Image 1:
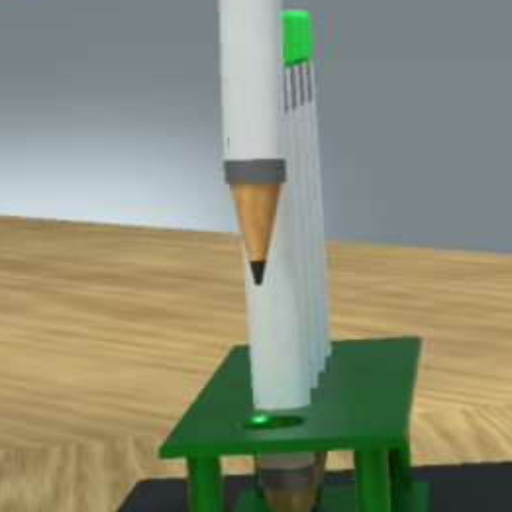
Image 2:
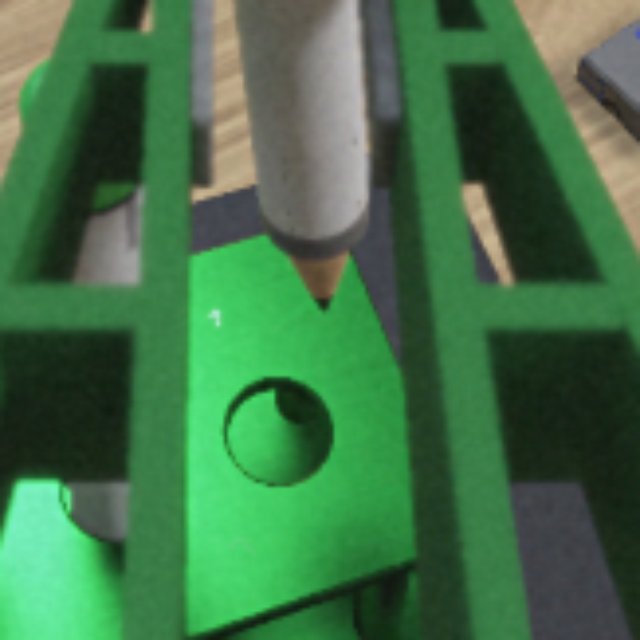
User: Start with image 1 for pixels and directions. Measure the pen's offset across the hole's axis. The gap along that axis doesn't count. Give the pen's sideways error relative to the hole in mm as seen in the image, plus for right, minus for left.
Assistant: -0.7 mm
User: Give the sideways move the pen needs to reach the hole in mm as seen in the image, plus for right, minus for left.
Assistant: +0.7 mm
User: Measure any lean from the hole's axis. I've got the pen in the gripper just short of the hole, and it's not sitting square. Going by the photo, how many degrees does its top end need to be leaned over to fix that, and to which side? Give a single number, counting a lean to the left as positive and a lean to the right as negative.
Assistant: 2°
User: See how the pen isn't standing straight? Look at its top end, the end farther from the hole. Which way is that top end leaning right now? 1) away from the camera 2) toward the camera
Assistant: 1
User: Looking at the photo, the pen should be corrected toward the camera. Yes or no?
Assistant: No
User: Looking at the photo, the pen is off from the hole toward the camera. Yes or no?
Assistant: Yes
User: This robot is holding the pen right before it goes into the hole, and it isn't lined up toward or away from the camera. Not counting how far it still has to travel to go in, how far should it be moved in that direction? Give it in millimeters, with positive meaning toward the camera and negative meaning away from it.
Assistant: -3.6 mm
